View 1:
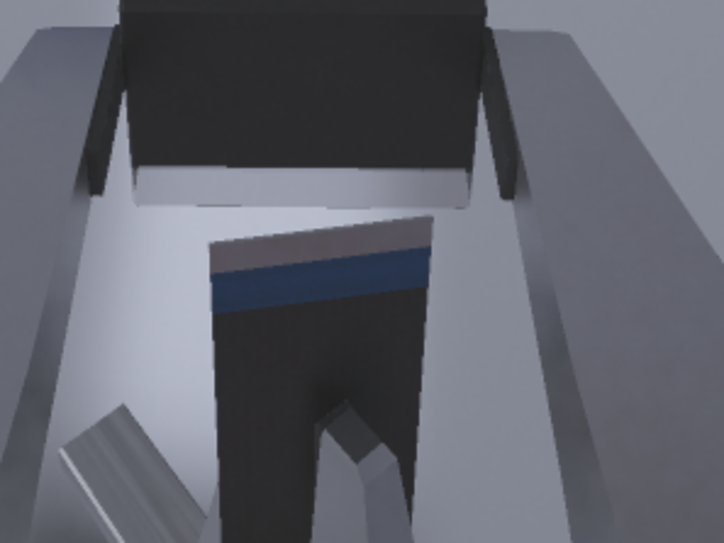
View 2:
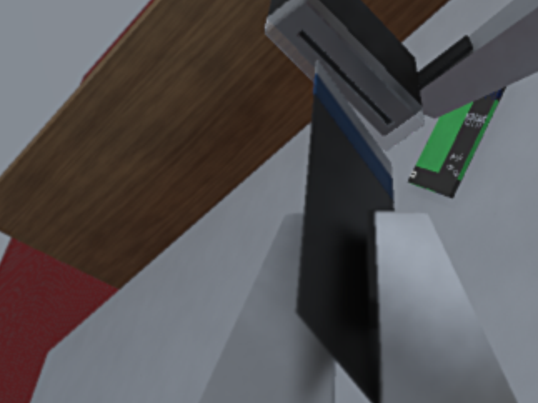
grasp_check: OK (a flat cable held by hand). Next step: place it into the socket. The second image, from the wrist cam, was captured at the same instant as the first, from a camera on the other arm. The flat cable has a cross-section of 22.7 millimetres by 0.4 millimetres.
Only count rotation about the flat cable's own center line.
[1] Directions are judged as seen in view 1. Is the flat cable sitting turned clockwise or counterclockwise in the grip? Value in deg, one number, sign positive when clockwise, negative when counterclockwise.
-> +31
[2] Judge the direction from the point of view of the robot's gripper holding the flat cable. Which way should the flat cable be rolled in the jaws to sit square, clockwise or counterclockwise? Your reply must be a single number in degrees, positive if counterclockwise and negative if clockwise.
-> -31
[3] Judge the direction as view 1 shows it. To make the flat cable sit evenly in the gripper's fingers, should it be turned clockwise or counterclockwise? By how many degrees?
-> counterclockwise, 31°
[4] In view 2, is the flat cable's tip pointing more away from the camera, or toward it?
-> away
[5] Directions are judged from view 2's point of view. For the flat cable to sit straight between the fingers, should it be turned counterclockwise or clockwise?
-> clockwise
